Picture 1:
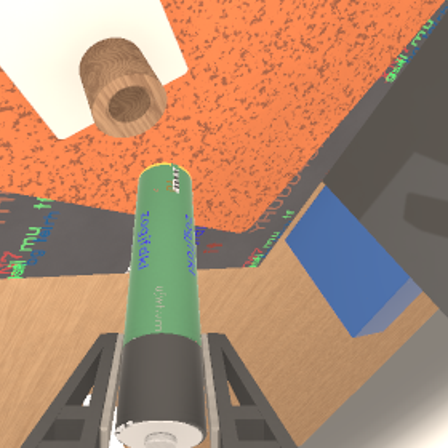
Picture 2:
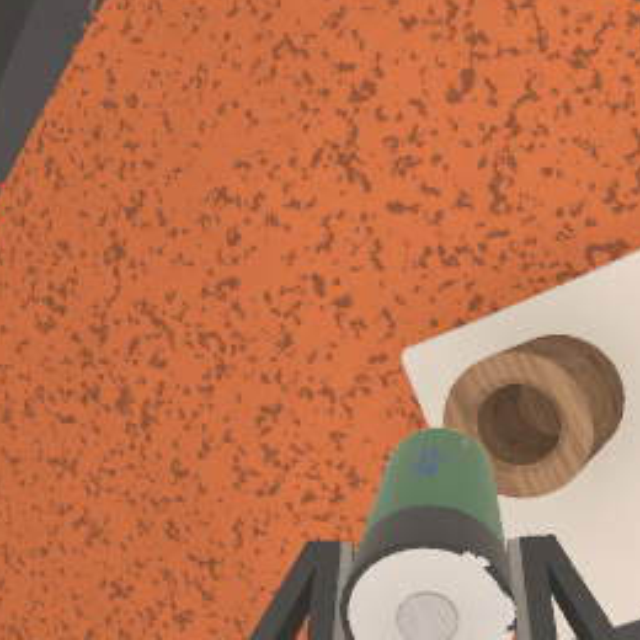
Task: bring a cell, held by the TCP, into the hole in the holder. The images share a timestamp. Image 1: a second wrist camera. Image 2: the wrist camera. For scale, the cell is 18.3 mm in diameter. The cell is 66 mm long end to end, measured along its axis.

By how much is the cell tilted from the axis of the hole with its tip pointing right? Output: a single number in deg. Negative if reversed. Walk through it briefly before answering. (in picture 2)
Tip at (439, 476)
50 mm back along its center line: (431, 571)
If it were straight, that would be at (290, 562)
The difference has a component of 132.5 px right
At about 7.6 px/mm, that's 132.5 / 7.6 = 17.4 mm
Its back end leans asin(17.4 / 50) = 20° that way, so its tip points left
Answer: -20
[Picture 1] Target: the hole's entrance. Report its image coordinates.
(130, 107)
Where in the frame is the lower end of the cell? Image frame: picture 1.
(165, 181)
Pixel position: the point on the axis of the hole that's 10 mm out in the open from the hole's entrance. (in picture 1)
(137, 120)
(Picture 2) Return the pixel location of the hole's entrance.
(516, 426)
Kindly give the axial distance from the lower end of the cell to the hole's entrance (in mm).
44.5 mm
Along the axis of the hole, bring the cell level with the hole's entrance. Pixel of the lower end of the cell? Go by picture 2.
(516, 426)
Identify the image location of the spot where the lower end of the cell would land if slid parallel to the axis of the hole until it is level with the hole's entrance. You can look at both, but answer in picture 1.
(130, 107)
